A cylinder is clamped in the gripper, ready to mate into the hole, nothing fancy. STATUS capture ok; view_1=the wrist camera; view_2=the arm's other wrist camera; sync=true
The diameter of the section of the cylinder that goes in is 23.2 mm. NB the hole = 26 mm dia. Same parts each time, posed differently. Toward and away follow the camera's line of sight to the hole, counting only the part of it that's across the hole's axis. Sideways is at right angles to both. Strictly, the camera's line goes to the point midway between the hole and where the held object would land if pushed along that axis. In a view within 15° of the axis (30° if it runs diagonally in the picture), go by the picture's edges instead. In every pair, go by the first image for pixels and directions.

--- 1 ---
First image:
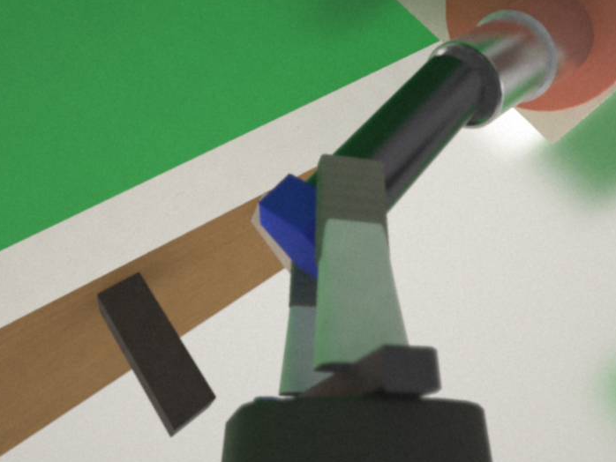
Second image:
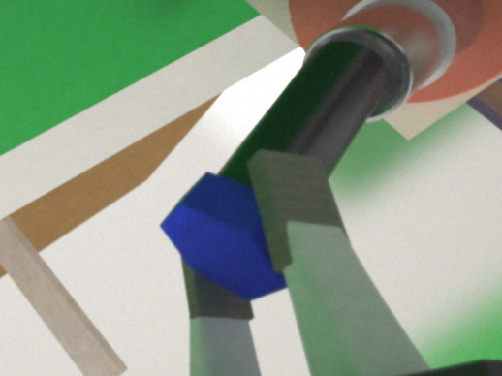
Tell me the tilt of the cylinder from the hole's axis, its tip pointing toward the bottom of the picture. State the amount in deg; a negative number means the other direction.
-13
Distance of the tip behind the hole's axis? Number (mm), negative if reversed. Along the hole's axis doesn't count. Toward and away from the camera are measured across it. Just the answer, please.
-0.7
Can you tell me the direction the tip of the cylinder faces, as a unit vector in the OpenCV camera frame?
[0.65, -0.64, 0.41]

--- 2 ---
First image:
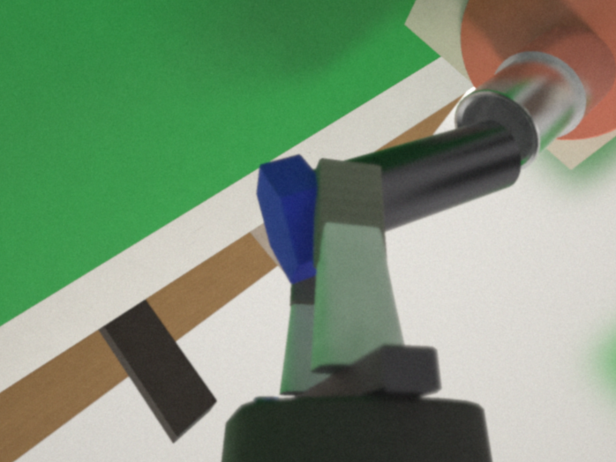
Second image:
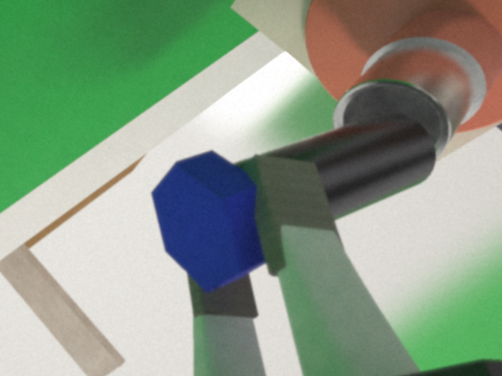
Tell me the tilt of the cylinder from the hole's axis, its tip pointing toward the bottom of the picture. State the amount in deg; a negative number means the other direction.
19
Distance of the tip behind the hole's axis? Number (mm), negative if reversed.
-0.6
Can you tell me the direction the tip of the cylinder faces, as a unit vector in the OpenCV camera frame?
[0.90, -0.25, 0.36]

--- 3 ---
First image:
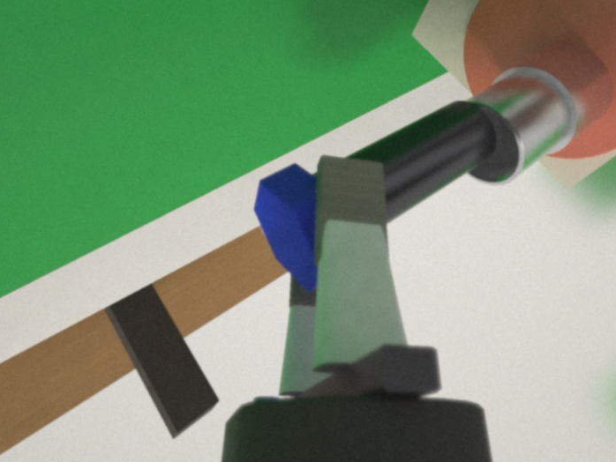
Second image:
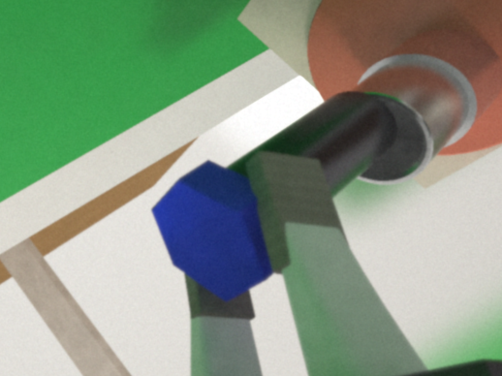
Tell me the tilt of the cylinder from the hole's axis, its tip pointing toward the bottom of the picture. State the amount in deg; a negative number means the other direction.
2
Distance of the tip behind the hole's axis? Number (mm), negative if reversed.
1.1
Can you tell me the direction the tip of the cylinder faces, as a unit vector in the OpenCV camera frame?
[0.78, -0.39, 0.48]

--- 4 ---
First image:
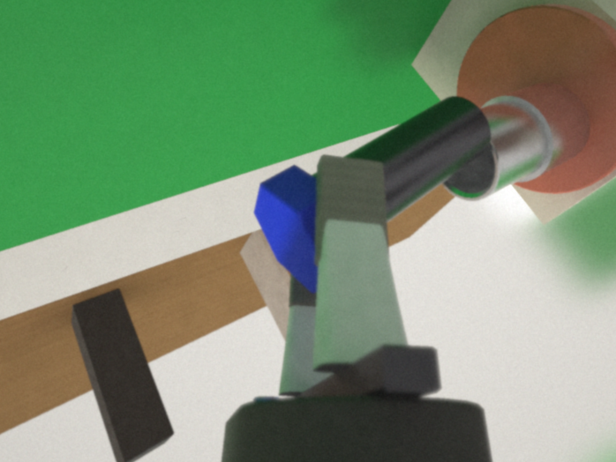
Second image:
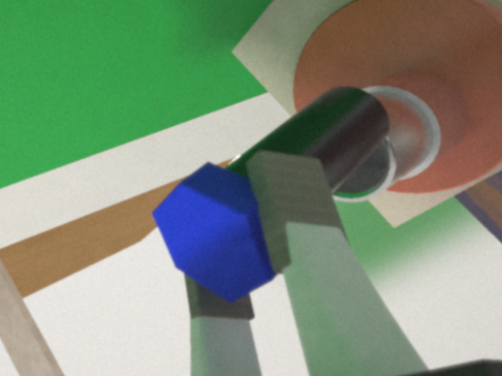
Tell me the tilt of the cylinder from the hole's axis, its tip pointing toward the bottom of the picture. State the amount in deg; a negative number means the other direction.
-9
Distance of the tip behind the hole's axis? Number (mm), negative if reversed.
-8.0
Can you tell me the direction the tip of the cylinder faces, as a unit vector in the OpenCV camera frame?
[0.75, -0.42, 0.50]

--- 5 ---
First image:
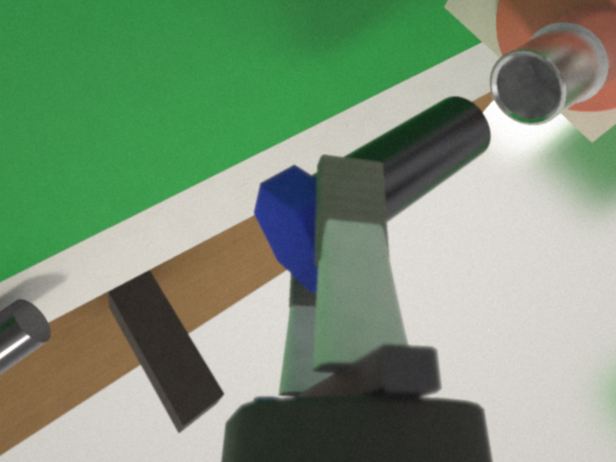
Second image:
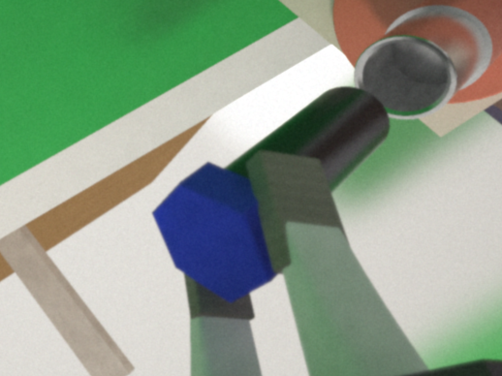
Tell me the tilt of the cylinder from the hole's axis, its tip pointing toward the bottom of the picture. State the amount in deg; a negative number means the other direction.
0
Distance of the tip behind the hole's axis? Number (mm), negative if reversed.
0.8
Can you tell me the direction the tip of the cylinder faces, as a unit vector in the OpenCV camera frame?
[0.75, -0.42, 0.50]

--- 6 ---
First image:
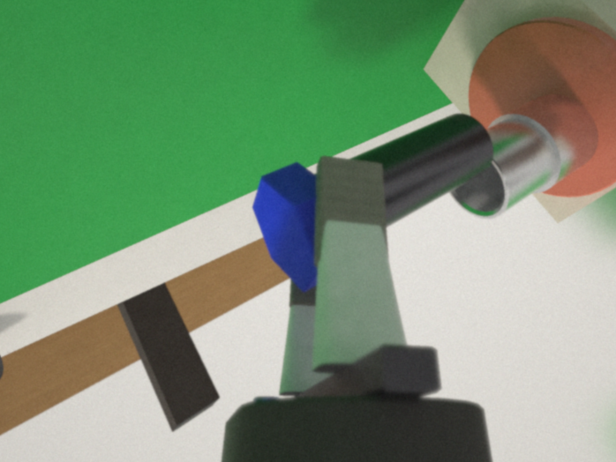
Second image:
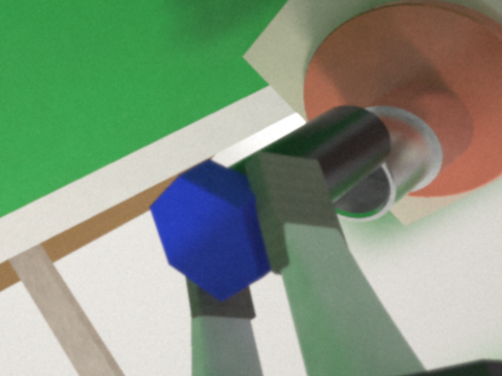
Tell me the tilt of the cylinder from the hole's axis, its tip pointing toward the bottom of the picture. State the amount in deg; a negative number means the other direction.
1
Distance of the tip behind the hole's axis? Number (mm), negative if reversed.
-15.8
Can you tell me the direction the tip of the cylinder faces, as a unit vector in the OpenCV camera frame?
[0.79, -0.33, 0.52]
